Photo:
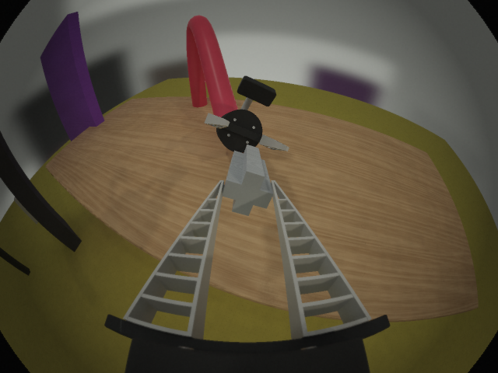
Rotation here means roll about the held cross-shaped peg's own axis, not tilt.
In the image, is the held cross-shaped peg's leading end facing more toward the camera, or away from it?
away

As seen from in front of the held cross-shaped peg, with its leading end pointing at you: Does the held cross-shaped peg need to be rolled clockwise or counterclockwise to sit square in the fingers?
clockwise

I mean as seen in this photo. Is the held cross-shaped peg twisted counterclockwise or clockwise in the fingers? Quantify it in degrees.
clockwise, 18°

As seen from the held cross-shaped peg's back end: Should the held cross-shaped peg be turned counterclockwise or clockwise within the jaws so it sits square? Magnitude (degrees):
counterclockwise, 18°
